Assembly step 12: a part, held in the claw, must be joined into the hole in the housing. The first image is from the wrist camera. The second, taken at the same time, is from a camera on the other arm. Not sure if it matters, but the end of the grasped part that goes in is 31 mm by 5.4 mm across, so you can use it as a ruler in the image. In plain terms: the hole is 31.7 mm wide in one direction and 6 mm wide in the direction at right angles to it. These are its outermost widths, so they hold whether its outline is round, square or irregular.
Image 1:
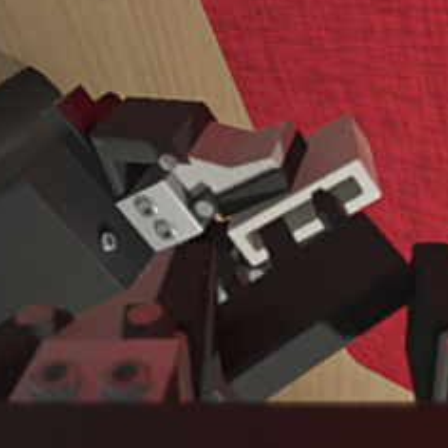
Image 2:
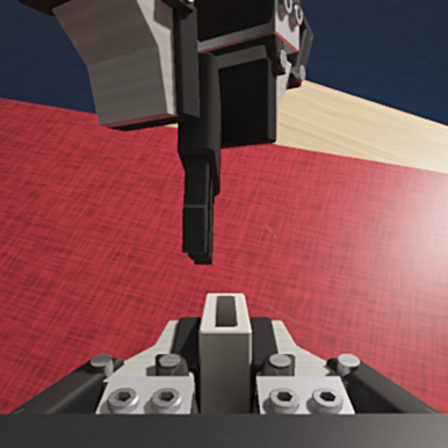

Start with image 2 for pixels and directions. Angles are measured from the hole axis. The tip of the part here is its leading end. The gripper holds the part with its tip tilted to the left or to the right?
The tip is tilted to the left.

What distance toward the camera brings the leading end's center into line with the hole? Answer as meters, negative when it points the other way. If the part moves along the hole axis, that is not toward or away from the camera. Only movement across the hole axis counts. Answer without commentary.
-0.0031

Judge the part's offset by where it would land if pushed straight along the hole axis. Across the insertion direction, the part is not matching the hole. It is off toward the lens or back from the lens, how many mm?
Toward the lens, 3.1 mm.

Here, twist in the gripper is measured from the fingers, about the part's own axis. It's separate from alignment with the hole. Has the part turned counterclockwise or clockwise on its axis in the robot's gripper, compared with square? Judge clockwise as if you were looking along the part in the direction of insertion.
Counterclockwise

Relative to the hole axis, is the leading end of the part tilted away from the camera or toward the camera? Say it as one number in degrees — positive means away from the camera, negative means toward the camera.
-15
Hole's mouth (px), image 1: [303, 214]
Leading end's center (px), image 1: [274, 230]
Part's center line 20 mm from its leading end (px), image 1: [293, 270]
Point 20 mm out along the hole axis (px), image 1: [302, 259]
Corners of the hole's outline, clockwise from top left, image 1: [242, 235], [353, 173], [365, 193], [256, 253]
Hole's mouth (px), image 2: [225, 309]
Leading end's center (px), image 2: [199, 259]
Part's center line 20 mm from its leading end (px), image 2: [201, 182]
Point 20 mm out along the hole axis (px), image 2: [225, 234]
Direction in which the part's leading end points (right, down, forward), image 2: [-0.02, 1.00, -0.07]
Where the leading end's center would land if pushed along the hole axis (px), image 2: [200, 312]
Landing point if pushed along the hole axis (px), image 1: [277, 200]
